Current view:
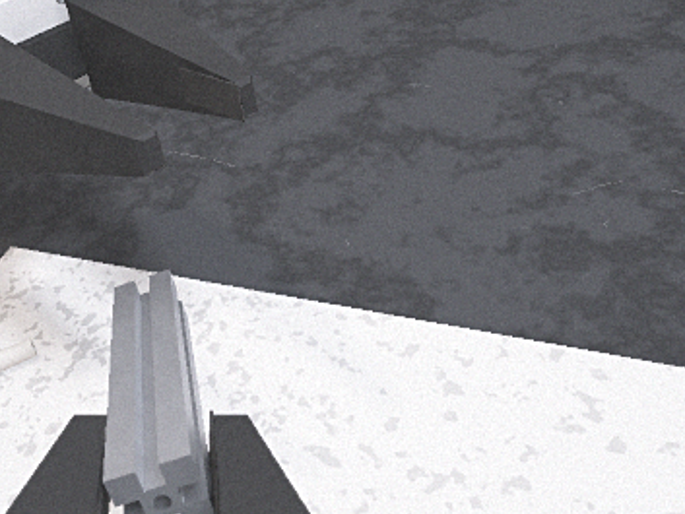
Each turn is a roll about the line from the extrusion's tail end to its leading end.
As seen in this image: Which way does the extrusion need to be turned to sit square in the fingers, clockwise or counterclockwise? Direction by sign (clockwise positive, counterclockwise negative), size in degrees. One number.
19
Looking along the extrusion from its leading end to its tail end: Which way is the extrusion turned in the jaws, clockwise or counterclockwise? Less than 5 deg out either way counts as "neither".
clockwise
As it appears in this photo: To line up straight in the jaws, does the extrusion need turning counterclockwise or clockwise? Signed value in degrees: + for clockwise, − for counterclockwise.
19
